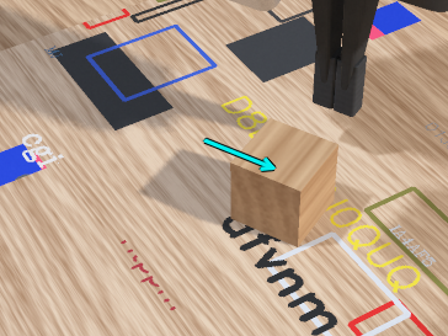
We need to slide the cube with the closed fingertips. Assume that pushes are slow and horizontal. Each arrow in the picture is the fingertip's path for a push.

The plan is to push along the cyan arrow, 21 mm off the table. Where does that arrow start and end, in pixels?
From (205, 140) to (272, 167)

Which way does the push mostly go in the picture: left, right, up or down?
right

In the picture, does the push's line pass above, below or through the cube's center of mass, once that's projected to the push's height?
Through it

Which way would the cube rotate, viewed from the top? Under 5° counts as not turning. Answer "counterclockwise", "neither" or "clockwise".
neither
